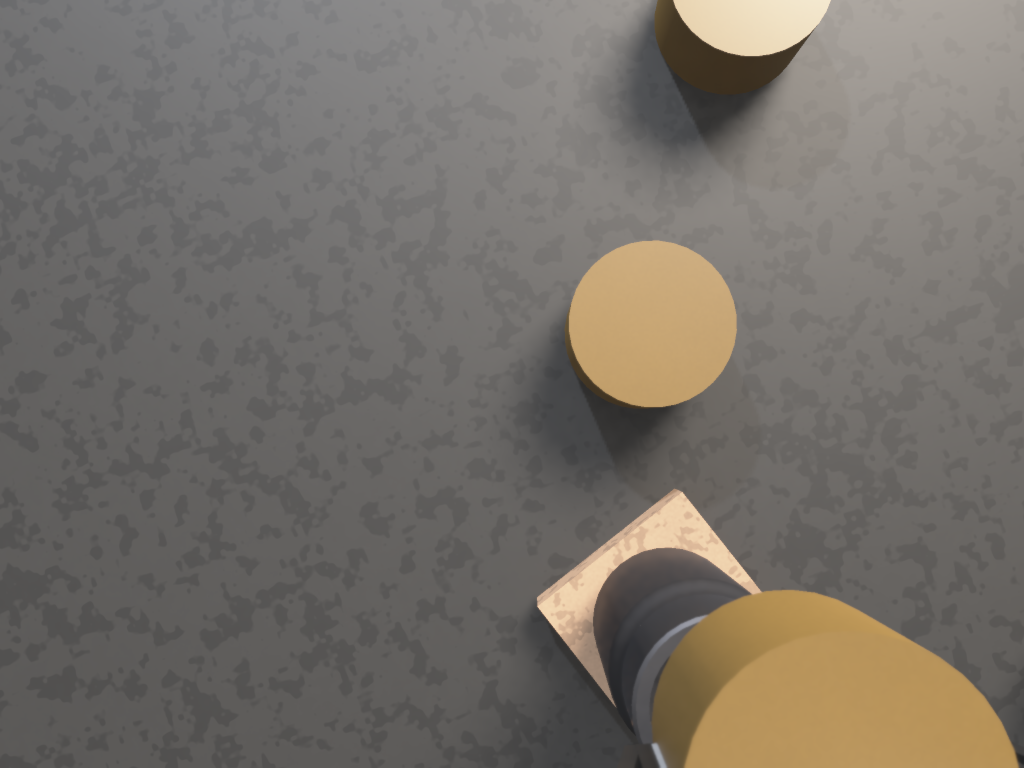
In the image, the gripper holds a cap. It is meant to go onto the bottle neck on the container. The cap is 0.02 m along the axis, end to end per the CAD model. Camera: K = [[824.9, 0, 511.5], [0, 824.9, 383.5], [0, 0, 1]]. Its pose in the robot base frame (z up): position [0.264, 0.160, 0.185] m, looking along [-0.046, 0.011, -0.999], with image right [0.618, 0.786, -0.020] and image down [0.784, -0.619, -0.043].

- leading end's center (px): (787, 726)
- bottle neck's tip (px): (727, 709)
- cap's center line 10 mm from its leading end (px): (816, 760)
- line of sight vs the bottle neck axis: 23°
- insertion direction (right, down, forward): [0.02, 0.04, 1.00]
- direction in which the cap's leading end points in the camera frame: [0.02, 0.04, 1.00]
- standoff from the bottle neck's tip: 20.1 mm
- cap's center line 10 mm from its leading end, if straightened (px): (816, 760)
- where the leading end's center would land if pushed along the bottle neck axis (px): (744, 675)
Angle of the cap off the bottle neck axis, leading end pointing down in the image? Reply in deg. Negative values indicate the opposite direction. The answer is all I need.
0
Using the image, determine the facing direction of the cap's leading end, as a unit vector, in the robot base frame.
[0.00, 0.00, -1.00]
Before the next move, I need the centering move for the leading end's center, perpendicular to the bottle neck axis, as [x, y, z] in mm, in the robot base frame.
[2.2, -5.1, 0.0]
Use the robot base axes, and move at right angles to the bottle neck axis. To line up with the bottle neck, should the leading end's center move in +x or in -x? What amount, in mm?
+x, 2.2 mm
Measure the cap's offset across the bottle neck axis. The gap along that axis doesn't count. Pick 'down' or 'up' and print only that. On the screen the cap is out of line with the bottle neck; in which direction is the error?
up
